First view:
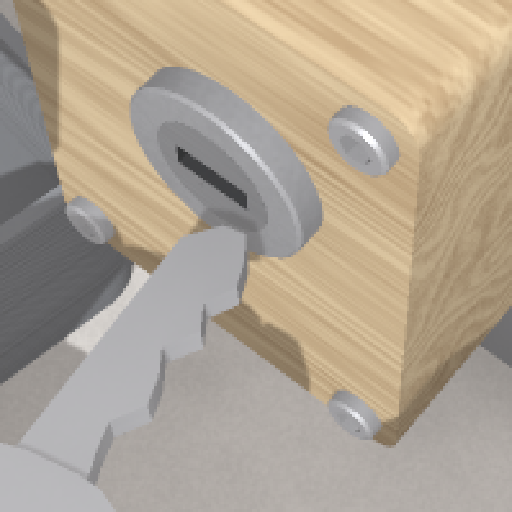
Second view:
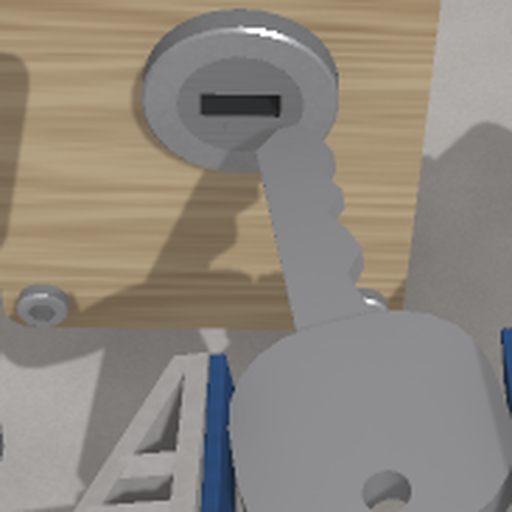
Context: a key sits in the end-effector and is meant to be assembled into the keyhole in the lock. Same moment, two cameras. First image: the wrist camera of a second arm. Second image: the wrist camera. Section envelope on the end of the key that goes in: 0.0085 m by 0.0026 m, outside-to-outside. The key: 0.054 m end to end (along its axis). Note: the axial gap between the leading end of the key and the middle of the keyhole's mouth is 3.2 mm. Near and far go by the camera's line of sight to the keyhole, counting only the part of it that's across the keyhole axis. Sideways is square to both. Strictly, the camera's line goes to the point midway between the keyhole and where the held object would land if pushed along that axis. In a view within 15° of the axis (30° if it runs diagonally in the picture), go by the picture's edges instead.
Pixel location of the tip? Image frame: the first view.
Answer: (236,238)
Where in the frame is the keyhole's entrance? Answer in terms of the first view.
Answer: (211,177)
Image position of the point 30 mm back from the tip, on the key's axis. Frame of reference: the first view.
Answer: (58,471)
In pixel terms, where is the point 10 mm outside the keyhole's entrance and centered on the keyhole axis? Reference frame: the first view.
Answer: (144,245)
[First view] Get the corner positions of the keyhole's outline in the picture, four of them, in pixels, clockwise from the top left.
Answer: (175,143), (246,193), (248,211), (178,161)
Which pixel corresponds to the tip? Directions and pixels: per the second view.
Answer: (291,135)
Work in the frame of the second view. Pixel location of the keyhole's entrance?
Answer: (240,105)
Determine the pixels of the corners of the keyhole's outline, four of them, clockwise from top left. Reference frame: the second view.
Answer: (199,93), (281,95), (280,116), (199,115)
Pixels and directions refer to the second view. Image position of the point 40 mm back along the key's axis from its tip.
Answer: (365,417)
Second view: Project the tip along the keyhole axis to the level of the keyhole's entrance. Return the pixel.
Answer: (291,115)
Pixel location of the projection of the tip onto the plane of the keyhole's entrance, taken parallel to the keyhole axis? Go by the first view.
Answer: (257,216)
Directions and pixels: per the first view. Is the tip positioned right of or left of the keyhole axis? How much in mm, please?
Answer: Right, 6 mm
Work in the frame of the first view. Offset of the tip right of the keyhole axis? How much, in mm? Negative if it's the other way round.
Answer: 6
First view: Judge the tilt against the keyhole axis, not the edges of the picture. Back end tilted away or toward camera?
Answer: toward
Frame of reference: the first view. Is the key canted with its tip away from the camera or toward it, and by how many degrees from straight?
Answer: Tip away from the camera, 10°
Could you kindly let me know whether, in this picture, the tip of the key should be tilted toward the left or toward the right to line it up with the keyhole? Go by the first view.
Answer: The tip should be tilted toward the right.
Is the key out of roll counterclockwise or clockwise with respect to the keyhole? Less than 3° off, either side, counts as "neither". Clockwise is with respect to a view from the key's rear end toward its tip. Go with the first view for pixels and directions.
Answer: Counterclockwise
